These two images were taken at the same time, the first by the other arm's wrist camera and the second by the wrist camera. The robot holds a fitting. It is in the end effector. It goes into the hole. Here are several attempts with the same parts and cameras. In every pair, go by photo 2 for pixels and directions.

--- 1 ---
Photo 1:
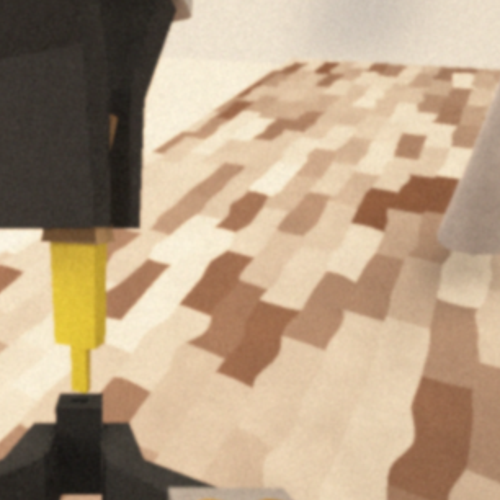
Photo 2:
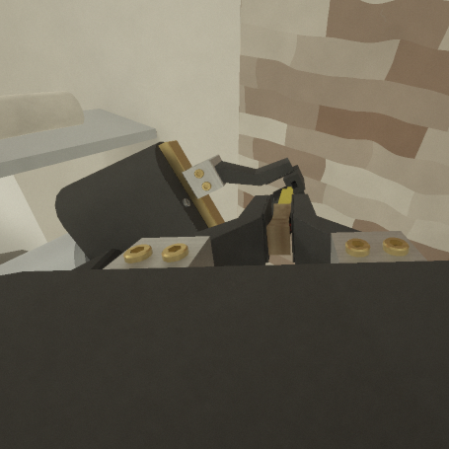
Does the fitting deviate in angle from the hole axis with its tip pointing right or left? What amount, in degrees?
Right, 3°

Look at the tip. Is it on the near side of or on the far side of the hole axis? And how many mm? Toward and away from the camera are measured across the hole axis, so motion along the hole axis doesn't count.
Far side, 1.9 mm

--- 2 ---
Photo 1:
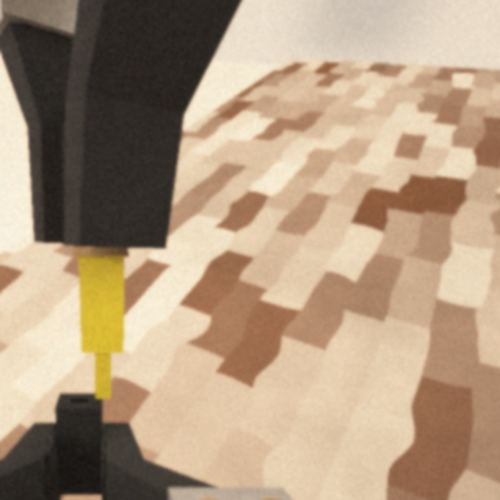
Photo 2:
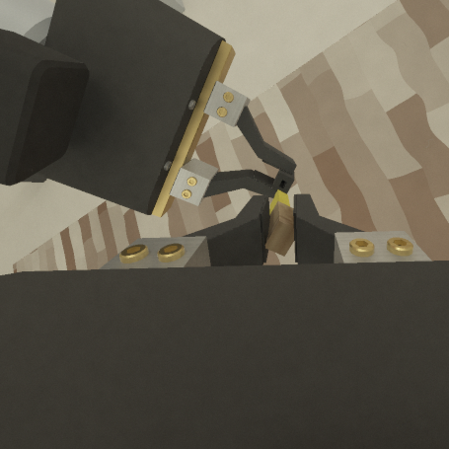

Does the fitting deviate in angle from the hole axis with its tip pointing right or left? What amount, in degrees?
Left, 5°

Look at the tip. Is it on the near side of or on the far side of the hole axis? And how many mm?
Far side, 5.3 mm
